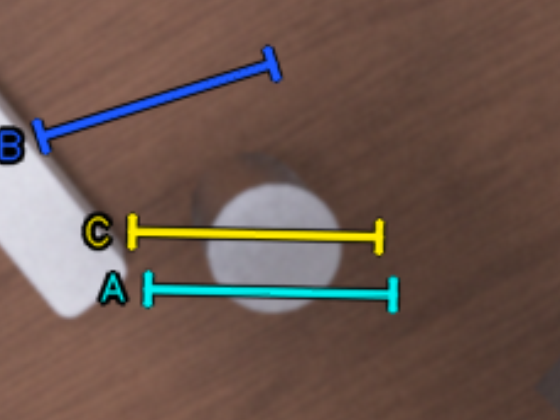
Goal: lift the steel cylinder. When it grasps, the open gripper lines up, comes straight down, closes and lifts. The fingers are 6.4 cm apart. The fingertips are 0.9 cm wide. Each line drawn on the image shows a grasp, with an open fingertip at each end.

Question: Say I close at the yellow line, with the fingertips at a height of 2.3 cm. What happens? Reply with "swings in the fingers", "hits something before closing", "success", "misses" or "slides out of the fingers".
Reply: success
